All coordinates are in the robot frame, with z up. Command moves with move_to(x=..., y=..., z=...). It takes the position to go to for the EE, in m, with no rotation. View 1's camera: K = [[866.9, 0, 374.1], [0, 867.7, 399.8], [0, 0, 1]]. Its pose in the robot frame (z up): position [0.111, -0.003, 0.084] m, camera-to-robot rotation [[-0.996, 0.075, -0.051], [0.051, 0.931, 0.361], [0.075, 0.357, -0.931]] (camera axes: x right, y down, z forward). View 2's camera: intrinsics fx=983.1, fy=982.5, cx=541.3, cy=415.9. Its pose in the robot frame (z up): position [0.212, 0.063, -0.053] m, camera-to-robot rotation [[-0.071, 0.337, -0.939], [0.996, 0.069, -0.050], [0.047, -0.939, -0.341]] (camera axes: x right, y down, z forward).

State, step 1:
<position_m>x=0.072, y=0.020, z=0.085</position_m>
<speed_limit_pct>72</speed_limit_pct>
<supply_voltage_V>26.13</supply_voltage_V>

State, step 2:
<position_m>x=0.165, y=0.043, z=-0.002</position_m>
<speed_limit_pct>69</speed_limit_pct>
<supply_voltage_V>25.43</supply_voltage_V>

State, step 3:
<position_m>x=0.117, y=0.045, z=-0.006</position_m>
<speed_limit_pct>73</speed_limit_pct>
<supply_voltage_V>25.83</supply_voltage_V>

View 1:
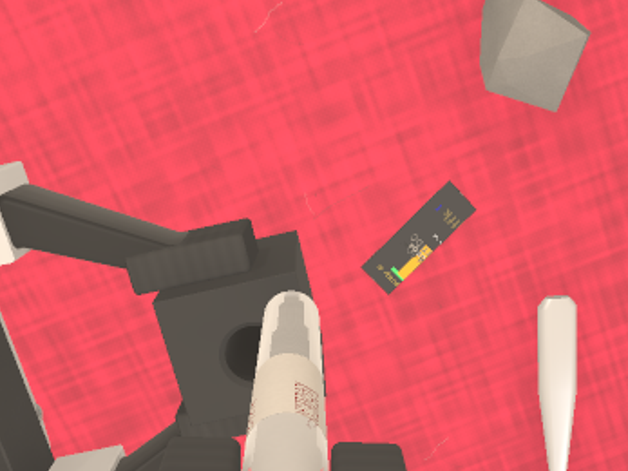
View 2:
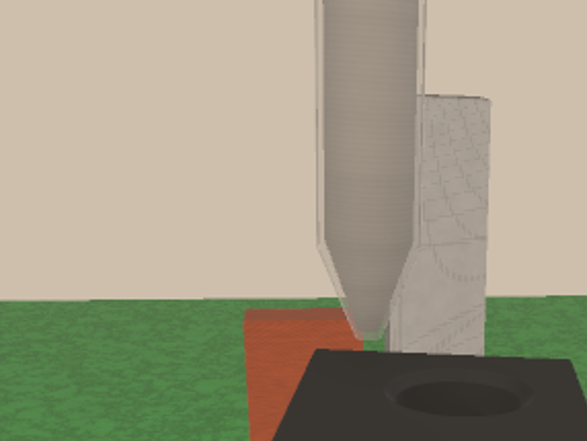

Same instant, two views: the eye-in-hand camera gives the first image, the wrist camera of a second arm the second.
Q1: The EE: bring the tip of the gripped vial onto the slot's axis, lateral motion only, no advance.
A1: move_to(x=0.125, y=0.056, z=-0.006)
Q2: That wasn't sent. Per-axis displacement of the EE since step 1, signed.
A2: x=0.045, y=0.025, z=-0.091
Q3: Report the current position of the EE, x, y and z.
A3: x=0.117, y=0.045, z=-0.006
